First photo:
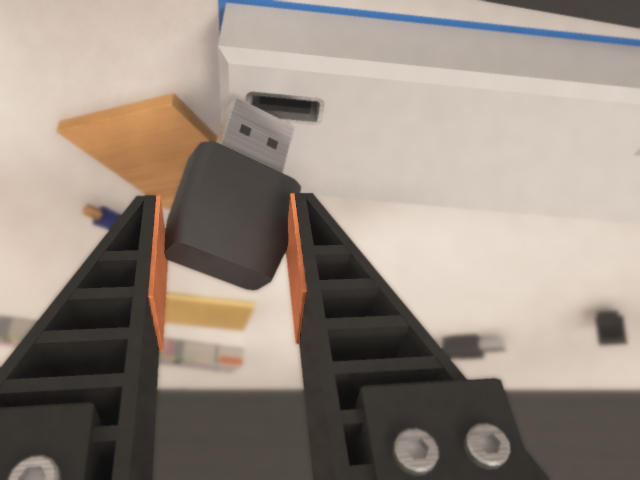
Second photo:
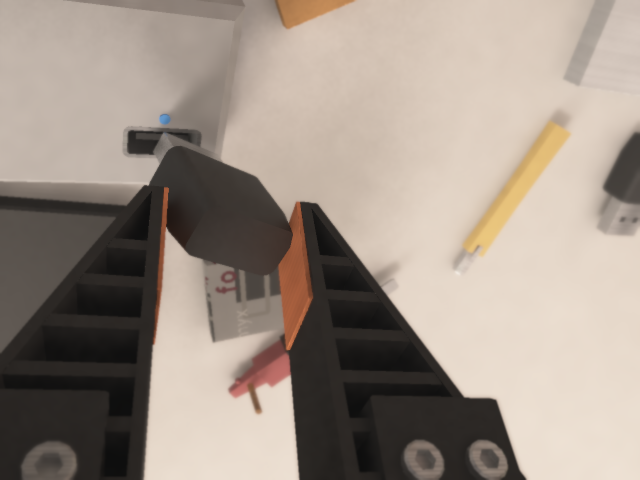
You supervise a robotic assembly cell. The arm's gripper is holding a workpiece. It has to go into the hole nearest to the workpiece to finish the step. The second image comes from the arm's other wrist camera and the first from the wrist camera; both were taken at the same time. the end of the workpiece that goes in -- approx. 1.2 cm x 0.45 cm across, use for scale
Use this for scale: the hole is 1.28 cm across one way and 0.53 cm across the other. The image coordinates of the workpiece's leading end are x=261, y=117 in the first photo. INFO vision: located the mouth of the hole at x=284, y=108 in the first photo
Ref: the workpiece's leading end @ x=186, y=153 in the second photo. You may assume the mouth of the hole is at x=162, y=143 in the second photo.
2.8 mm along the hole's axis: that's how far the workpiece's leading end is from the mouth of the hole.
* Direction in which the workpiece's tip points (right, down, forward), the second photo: [-0.43, -0.55, 0.71]
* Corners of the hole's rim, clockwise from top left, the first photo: x=250, y=94, x=320, y=101, x=317, y=122, x=249, y=115
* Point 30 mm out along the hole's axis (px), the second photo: x=181, y=252

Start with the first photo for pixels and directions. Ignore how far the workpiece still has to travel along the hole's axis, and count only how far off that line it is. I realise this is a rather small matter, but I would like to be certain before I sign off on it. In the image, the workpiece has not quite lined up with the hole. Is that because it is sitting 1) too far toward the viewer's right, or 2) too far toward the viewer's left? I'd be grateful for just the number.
2

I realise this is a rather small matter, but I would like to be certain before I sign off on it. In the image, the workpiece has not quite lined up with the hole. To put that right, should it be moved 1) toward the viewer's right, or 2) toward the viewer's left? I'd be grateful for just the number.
1
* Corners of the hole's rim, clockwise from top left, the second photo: x=127, y=129, x=197, y=133, x=194, y=156, x=126, y=153
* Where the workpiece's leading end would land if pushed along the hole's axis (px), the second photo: x=184, y=144

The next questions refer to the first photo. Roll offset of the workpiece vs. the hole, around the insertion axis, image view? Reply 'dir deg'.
cw 24.8

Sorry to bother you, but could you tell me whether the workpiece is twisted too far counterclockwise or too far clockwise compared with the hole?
Clockwise

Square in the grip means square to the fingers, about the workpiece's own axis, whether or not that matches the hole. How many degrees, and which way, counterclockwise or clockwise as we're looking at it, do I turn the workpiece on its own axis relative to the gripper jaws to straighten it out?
22.6 degrees counterclockwise

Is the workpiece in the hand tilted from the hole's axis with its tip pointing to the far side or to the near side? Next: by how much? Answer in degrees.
Near side, 8.1°
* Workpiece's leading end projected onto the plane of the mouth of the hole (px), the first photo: x=262, y=106
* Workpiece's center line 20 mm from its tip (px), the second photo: x=220, y=208
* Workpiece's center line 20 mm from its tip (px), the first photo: x=233, y=211

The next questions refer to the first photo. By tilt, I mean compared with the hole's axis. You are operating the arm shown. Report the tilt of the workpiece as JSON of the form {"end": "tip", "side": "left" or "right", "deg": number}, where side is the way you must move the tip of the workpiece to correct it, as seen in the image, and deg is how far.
{"end": "tip", "side": "left", "deg": 7.8}

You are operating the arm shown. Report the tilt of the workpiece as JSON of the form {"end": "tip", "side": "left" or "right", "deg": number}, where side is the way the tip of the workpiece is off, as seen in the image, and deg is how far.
{"end": "tip", "side": "right", "deg": 7.8}
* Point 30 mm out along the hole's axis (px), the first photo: x=272, y=244
